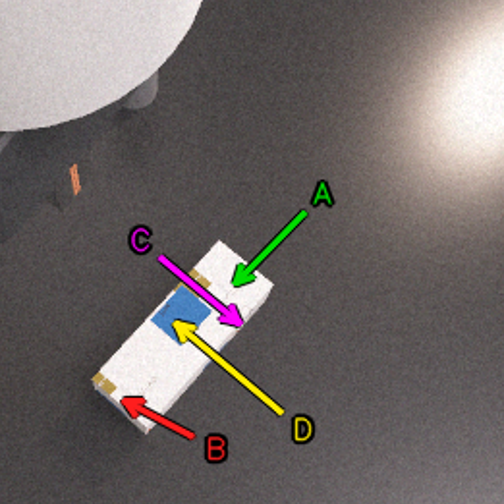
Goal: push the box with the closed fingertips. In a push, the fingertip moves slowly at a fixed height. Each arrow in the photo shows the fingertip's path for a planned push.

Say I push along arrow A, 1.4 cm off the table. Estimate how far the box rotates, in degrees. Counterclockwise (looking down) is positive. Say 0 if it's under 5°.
0
